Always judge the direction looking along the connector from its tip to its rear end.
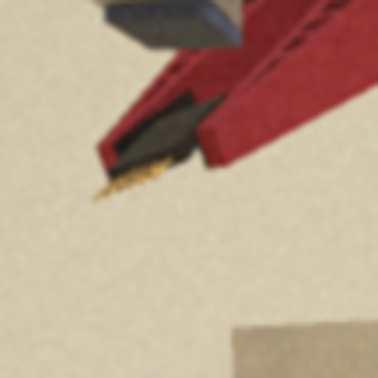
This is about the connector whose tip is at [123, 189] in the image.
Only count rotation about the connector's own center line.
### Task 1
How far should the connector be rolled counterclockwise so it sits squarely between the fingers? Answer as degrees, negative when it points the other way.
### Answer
-8.8

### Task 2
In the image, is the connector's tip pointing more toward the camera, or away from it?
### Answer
Toward
